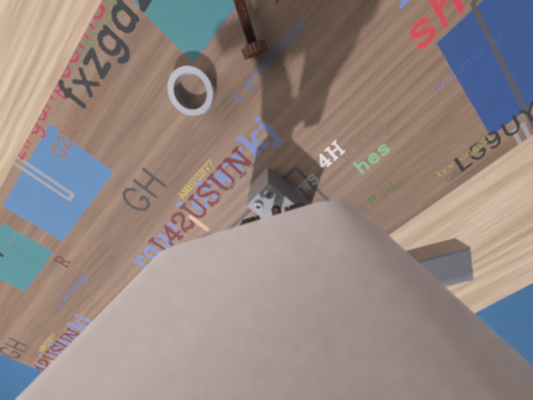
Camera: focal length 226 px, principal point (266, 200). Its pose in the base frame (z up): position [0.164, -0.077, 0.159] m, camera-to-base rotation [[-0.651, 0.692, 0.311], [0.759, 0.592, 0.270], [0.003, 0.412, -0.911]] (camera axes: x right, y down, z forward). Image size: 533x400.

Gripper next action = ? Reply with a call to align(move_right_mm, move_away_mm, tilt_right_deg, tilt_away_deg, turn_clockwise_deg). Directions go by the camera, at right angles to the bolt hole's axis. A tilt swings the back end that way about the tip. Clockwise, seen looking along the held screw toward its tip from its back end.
align(0.0, 0.0, 0, 0, 0)
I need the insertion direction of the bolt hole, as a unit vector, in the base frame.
[0.00, 0.00, -1.00]
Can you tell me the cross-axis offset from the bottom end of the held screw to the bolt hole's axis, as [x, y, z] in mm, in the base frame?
[0.0, 0.0, 0.0]
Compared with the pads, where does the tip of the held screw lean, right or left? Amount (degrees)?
Unclear from this view: probably between 24° left and 14° right. I'd look again from closer, or from another side.
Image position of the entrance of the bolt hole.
(276, 210)
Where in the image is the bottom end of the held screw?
(276, 211)
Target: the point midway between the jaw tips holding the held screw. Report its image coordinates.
(277, 227)
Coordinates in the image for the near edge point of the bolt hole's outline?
(275, 205)
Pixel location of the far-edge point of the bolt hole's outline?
(276, 214)
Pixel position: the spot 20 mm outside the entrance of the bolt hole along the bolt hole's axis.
(277, 226)
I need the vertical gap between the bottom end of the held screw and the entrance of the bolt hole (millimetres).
2 mm
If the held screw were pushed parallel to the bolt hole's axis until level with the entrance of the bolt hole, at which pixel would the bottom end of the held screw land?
(276, 210)
